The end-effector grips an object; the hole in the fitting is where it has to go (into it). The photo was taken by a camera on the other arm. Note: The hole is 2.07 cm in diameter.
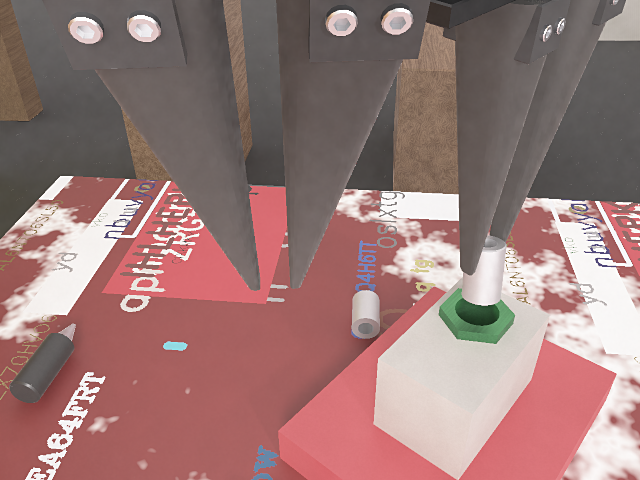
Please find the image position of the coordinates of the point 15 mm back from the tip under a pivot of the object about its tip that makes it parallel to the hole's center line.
(486, 269)
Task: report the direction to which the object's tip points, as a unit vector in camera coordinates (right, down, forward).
[0.03, 0.91, 0.41]
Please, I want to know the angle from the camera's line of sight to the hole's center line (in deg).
49°
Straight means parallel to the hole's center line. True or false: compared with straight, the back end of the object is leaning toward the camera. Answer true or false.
false
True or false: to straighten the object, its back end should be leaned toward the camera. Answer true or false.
true
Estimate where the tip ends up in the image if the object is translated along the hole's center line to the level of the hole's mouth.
(477, 315)
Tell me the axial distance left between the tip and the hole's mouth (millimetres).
12 mm
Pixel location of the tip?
(481, 295)
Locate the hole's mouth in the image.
(477, 310)
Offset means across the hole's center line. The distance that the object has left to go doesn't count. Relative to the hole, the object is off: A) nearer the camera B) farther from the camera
A
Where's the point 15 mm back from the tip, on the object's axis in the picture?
(483, 266)
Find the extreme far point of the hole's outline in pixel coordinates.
(479, 297)
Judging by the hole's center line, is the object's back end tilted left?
yes
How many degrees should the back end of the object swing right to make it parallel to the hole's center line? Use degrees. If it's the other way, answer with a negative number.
5
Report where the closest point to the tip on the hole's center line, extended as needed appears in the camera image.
(481, 290)
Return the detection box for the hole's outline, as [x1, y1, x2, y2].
[455, 296, 499, 325]
